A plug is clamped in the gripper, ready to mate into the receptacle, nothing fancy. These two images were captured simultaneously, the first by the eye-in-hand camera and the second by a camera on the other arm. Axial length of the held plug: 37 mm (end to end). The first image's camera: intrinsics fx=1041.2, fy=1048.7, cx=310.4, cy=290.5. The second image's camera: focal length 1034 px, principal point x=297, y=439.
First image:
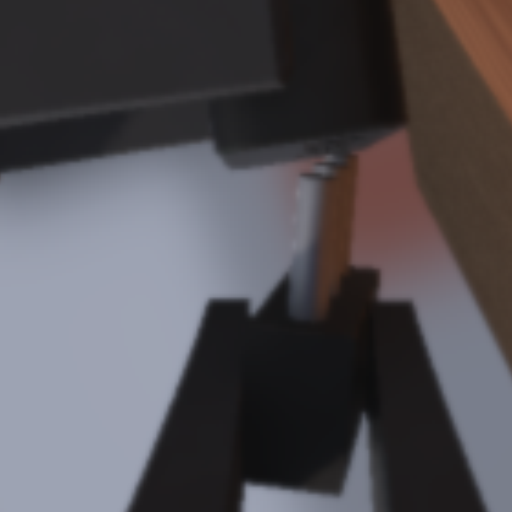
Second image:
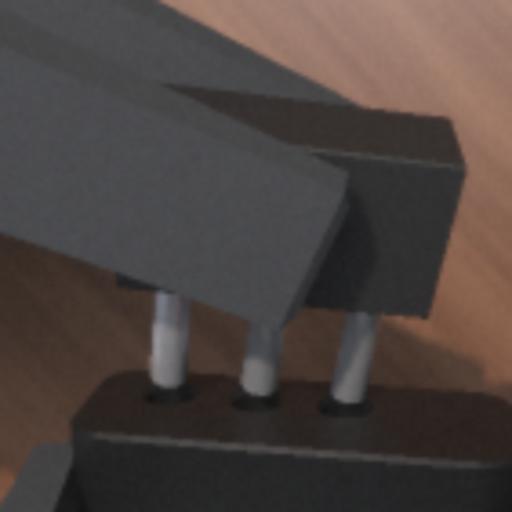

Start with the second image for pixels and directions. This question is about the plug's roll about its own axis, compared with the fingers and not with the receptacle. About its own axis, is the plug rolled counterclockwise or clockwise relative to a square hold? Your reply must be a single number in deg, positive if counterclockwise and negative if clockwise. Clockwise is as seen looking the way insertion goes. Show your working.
Across its leading end, its midline runs from x=152, y=374 to x=363, y=393
Square in the fingers, that would run from x=154, y=365 to x=363, y=403
So it's rolled about 8° counterclockwise
So: 8

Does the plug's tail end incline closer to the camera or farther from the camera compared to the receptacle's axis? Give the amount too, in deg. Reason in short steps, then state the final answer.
If it were straight, the plug would be seen about 66° from end-on
It's seen about 53° from end-on
Its tail end leans 66 - 53 = 13° closer to the camera, so its leading end points farther from the camera
So: Closer, 13°

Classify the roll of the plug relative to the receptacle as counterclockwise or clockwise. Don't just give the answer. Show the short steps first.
Across its leading end, its midline runs from x=152, y=374 to x=363, y=393
Matched to the receptacle, that would run from x=156, y=361 to x=363, y=406
So it's rolled about 12° counterclockwise
So: Counterclockwise

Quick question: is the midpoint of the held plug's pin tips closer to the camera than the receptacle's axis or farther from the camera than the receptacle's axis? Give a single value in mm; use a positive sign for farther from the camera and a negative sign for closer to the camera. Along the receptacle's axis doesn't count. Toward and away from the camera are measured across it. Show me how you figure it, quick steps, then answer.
The second image: leading end at x=259, y=384, receptacle at x=256, y=399
The first image: leading end at x=331, y=164, receptacle at x=328, y=147
Let g be the gap along the axis, d the offset away from the second image's camera, and s the offset to the right in the second image
s ≈ 0.5 mm
In the second image it looks 2.0 mm out along the axis: 0.91 g + 0.41 d = 2.0
In the first image it looks 0.0 mm across the axis (right is positive): 0.99 d + 0.12 s = 0.0
Solving: g = 2.2 mm, d = -0.1 mm
So: -0.1

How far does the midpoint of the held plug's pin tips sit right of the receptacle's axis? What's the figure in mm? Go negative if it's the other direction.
0.5

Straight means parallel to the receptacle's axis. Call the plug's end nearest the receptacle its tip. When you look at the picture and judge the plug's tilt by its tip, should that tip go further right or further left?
The tip should go further right.
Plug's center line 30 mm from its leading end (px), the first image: x=313, y=387
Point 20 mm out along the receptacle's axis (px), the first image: x=351, y=302
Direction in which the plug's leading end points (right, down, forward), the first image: [0.07, -0.97, -0.24]
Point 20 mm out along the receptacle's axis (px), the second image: x=254, y=254
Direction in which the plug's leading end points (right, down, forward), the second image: [-0.13, 0.75, 0.64]
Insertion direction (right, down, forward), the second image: [0.00, 0.89, 0.45]
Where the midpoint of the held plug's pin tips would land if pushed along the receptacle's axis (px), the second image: x=259, y=399
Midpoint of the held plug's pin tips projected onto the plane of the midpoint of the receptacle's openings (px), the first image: x=328, y=147
